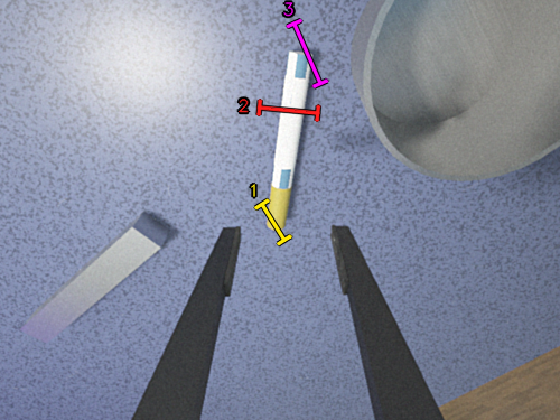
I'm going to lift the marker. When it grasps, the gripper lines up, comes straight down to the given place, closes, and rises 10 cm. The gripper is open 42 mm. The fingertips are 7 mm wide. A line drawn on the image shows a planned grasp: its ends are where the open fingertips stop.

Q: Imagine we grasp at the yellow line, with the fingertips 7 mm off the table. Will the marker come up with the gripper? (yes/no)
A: no
